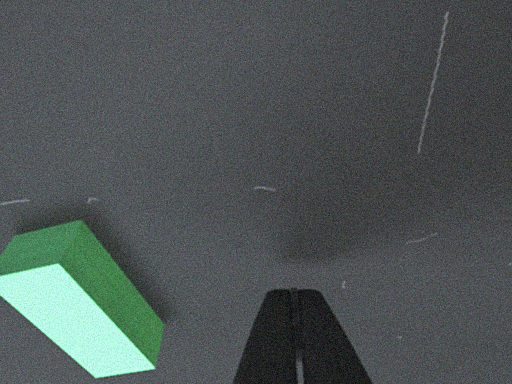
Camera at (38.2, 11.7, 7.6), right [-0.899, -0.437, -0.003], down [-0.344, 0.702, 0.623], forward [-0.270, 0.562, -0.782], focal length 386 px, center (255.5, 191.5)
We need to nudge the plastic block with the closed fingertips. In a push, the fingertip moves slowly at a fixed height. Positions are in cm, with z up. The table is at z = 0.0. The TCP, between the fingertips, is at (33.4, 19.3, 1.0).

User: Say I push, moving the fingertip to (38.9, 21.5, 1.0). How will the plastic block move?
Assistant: It slides, and turns counterclockwise by about 30° (seen from above).

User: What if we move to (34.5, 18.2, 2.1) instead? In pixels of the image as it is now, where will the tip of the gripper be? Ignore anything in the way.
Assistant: (281, 295)

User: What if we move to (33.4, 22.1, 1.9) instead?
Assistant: (249, 370)
